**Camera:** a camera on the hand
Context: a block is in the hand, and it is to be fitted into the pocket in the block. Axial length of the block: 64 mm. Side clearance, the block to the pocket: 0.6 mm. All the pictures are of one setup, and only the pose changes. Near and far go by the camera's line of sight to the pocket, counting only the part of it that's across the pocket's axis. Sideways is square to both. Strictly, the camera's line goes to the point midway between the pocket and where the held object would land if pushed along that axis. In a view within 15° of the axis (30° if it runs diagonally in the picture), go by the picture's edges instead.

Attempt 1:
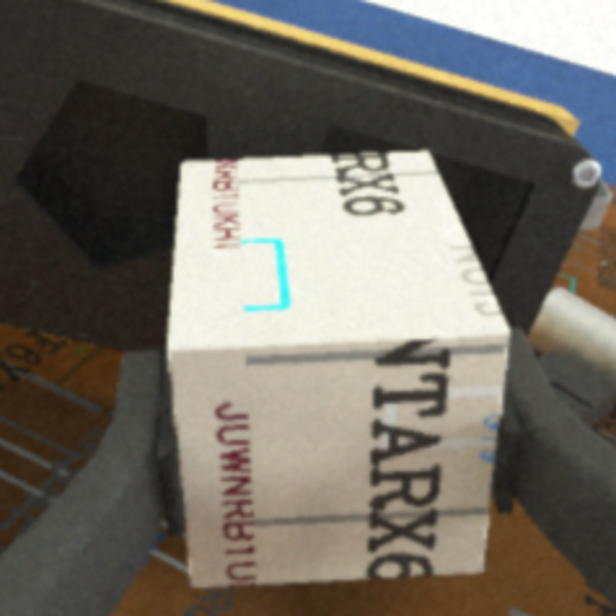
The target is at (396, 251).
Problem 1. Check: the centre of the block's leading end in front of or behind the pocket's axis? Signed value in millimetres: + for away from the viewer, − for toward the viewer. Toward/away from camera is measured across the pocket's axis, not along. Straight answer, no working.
-15.1
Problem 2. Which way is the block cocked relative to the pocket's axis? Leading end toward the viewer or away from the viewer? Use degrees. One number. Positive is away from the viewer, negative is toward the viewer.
-4
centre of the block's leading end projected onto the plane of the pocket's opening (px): (297, 223)

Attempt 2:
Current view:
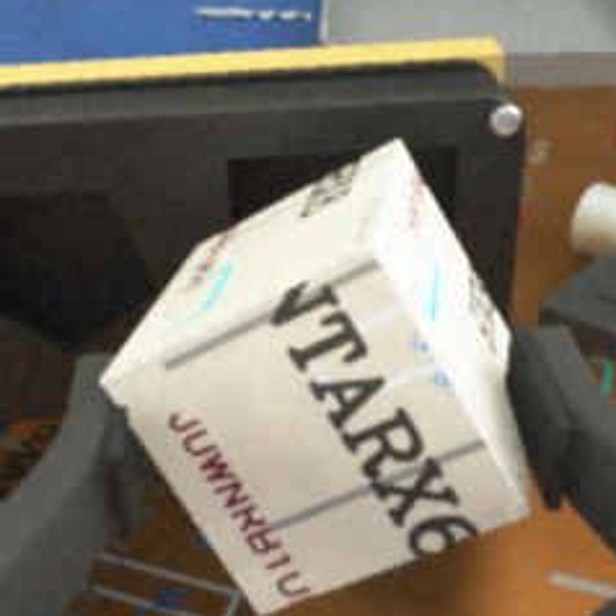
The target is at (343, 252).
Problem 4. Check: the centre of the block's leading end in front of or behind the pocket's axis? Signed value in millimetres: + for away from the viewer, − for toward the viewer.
-0.5
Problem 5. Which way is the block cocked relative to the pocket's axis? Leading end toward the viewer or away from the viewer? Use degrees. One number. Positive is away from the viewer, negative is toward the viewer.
12
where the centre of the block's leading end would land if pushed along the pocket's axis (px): (344, 250)

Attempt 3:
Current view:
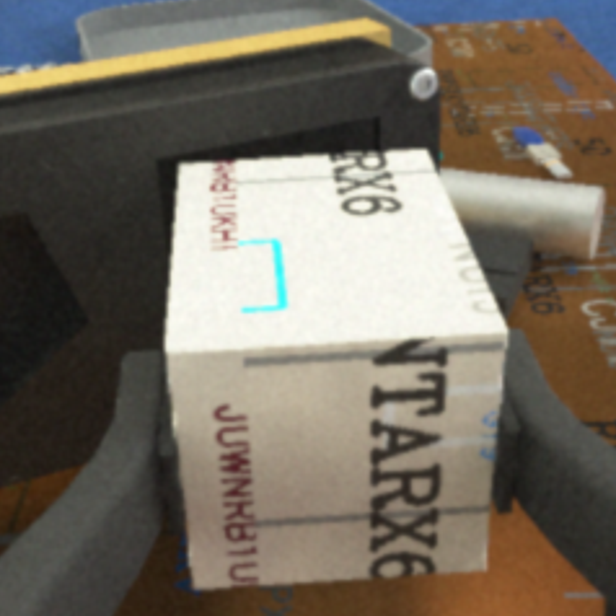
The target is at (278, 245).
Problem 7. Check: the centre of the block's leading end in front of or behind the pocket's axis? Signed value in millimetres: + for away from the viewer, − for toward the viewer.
1.8
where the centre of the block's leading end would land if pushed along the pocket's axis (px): (288, 244)

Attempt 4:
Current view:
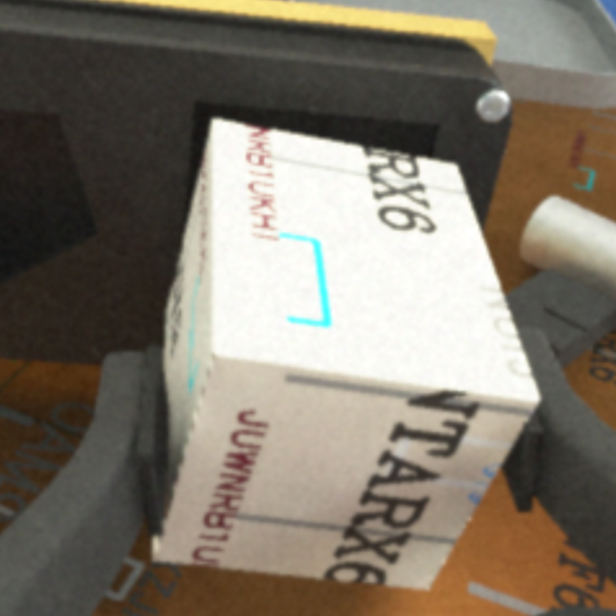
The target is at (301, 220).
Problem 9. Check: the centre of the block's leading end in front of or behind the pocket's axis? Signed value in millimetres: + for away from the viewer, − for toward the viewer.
0.0
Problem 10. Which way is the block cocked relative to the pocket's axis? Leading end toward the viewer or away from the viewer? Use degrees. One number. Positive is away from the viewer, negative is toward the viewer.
-7
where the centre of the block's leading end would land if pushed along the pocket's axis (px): (301, 220)

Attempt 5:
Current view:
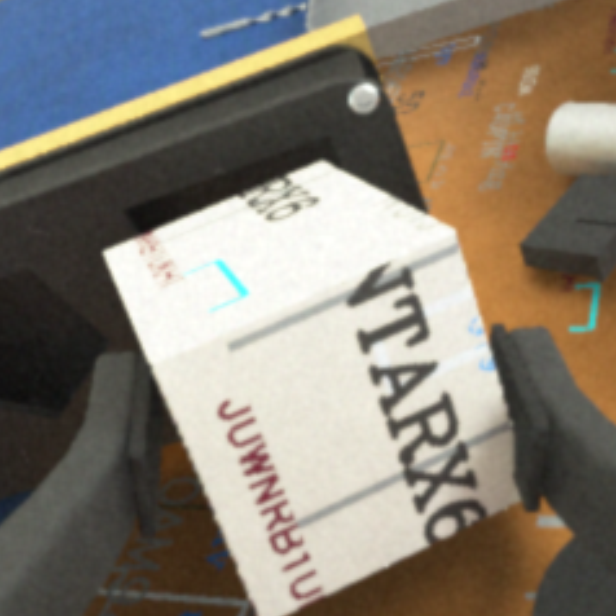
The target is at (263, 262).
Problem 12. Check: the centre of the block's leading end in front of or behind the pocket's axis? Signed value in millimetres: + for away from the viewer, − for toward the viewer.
-3.2
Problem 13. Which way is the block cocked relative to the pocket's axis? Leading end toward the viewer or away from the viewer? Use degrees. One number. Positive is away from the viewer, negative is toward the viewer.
14
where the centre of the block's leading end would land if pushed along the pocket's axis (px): (250, 251)

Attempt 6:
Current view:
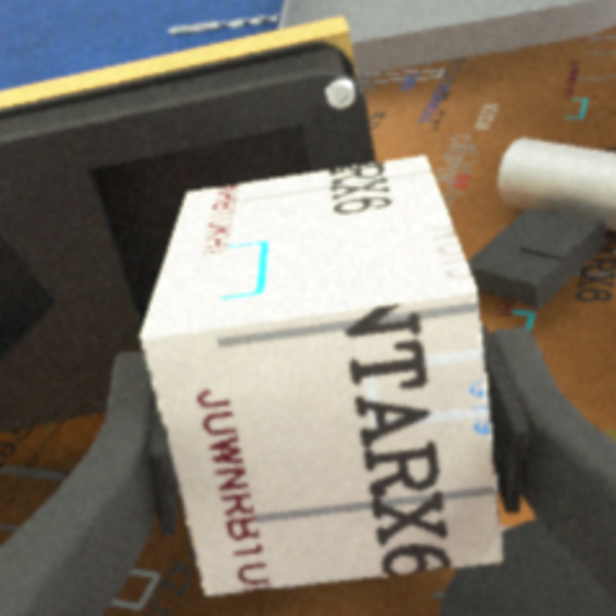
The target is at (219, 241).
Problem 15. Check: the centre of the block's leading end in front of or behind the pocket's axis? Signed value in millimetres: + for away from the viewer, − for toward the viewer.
-3.3
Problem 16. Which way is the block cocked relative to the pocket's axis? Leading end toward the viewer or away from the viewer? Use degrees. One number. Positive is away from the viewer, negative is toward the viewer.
6
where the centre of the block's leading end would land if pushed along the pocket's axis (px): (312, 221)

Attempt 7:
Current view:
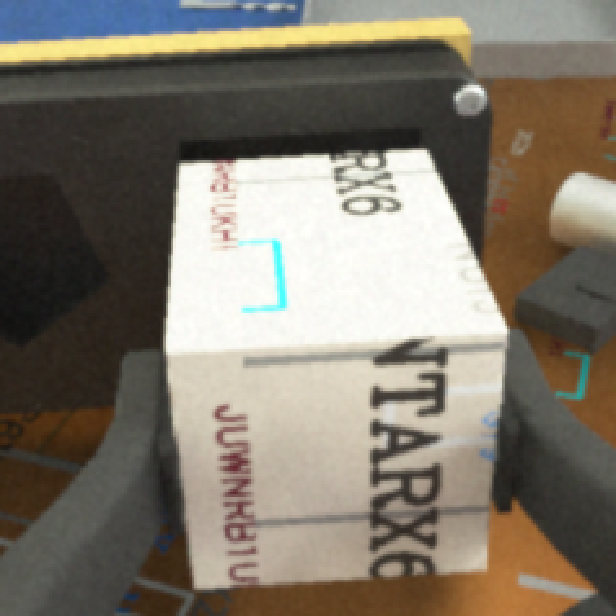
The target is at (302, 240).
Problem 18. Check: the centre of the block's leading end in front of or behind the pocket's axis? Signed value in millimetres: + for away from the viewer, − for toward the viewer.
0.0
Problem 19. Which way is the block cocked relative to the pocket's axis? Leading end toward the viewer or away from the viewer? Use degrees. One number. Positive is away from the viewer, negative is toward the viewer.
0
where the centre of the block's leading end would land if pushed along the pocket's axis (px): (302, 240)

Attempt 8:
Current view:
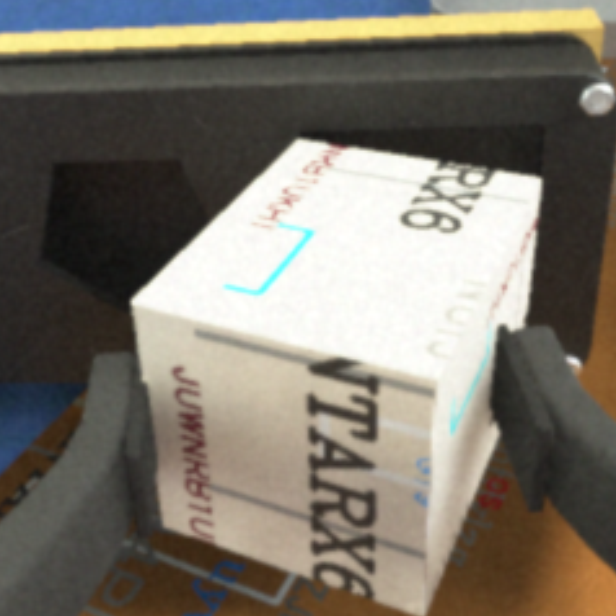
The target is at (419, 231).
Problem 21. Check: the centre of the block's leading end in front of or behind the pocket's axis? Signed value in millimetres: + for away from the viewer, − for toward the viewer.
-1.8
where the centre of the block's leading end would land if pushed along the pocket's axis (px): (407, 225)
